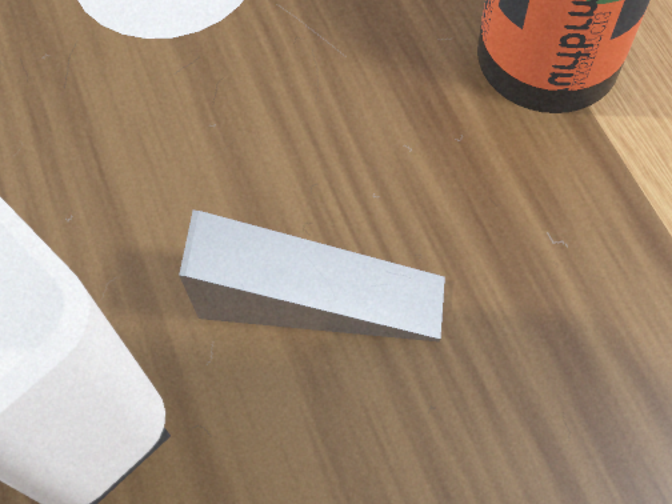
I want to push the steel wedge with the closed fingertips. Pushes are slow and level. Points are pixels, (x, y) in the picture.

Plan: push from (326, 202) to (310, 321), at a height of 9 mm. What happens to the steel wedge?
It slides, and turns clockwise by about 40° (seen from above).
